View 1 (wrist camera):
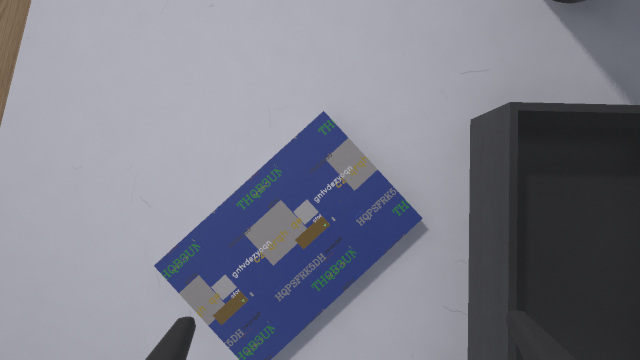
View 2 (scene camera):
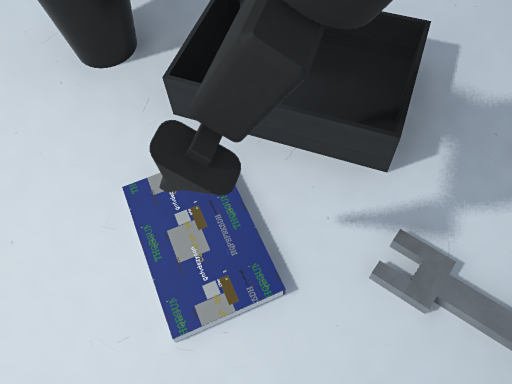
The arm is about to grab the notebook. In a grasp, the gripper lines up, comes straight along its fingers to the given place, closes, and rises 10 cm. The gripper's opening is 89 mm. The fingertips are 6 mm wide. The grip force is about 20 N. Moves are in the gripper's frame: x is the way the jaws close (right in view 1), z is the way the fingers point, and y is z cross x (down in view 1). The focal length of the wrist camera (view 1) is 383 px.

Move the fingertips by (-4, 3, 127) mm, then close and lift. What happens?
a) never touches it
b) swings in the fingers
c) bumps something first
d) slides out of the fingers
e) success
d

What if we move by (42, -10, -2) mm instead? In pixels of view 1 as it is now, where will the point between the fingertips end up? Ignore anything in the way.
(508, 295)

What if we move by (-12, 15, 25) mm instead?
(309, 293)
